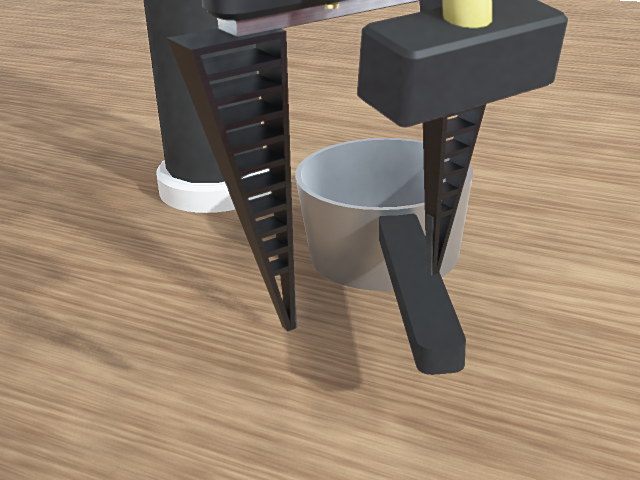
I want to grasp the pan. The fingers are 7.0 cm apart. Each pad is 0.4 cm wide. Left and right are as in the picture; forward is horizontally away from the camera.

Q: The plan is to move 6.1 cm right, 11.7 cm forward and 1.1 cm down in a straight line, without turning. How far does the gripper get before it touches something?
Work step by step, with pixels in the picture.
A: Path of the gripper's tip: (364, 298) to (464, 199)
Height above the table: 7.7 cm to 6.6 cm
Nothing is in the way.
Answer: All the way
